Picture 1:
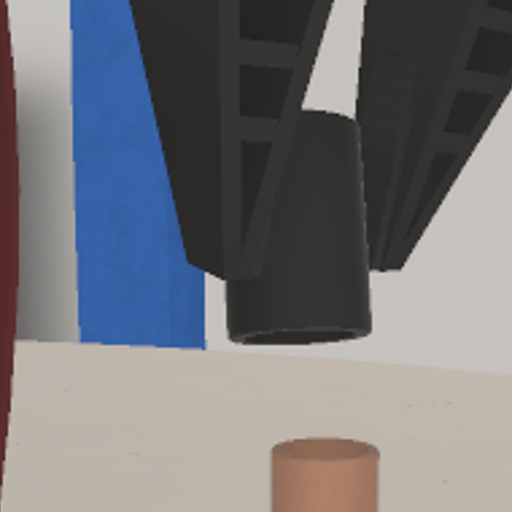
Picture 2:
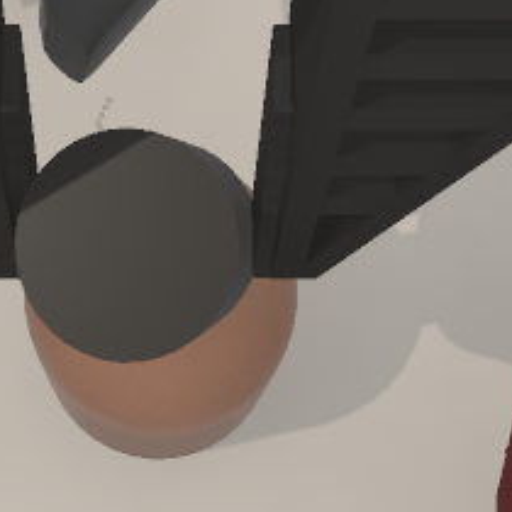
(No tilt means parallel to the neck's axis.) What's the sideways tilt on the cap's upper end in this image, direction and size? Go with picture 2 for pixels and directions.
Left, 7°
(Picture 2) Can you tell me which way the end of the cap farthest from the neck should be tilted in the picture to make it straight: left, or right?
Right
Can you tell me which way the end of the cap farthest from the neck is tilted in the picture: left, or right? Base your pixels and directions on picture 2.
Left
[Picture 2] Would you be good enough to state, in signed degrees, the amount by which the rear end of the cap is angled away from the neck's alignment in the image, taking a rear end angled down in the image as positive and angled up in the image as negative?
+12°
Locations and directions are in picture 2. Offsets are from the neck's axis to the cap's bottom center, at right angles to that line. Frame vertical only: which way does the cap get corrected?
Toward the top
